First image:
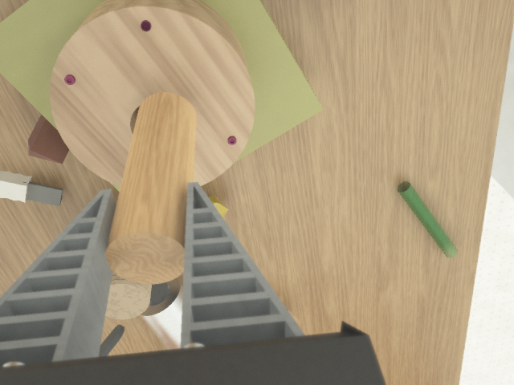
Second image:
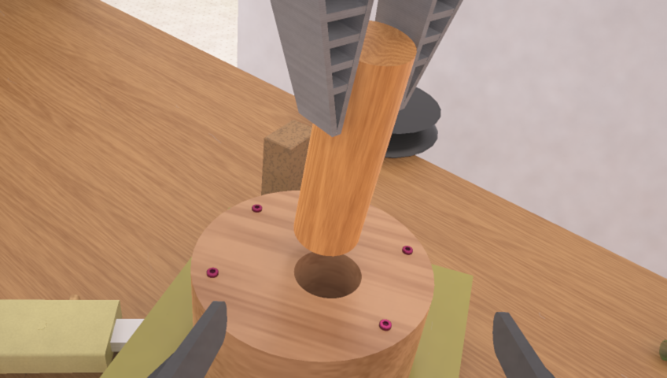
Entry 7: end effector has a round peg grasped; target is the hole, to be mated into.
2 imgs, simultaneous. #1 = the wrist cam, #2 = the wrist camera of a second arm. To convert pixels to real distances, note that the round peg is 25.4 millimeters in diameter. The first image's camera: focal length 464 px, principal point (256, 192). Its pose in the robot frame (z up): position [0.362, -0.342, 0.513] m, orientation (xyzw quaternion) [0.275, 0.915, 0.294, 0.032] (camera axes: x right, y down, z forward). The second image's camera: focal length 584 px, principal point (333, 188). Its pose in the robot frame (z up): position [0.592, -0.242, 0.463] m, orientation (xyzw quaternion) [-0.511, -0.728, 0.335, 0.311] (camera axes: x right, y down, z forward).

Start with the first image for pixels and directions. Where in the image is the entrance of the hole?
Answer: (158, 126)
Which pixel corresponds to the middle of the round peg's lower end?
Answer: (167, 117)
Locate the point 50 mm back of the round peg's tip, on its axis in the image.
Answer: (156, 193)
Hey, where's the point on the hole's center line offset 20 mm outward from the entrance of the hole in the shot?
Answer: (154, 146)
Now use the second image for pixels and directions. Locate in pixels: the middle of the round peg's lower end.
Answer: (326, 230)
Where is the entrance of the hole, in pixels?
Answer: (327, 273)
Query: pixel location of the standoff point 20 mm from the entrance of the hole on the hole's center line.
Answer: (333, 232)
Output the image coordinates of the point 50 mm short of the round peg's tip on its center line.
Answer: (352, 126)
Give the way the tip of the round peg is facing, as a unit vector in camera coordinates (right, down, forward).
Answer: [-0.17, 0.72, 0.68]
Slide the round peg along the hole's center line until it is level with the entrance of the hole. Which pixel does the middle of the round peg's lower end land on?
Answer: (323, 252)
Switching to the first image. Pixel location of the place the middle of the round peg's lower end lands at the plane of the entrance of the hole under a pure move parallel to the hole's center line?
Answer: (169, 107)
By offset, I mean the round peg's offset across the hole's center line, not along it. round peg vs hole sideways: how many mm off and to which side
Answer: 4 mm, right
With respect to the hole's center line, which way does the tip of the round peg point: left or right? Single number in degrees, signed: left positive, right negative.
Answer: 0
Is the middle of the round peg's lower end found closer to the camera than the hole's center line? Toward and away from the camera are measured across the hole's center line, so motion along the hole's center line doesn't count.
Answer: Yes
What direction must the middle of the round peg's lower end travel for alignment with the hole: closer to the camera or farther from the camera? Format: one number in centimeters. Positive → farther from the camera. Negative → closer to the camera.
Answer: +1.1
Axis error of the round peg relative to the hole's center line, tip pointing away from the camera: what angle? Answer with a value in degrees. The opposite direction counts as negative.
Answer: -8
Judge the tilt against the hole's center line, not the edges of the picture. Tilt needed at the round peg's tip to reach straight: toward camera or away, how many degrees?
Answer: Away, 8°
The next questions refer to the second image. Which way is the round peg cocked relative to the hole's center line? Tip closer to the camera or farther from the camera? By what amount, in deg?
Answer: Farther, 7°
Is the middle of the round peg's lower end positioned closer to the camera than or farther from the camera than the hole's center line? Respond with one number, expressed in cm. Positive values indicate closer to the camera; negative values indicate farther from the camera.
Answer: -1.1
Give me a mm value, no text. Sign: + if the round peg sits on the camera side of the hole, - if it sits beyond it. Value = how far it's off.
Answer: -11
